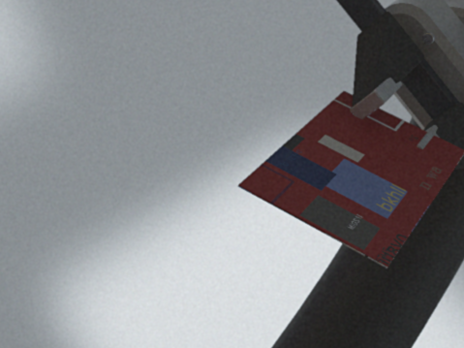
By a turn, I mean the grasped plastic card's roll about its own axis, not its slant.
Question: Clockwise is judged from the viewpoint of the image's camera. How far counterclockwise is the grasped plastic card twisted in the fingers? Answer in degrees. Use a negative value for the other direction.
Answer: 28
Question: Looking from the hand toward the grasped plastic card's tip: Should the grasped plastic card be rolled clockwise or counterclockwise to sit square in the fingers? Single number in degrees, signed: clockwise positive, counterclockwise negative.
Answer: -28
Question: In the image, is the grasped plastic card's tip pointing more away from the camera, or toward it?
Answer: Toward
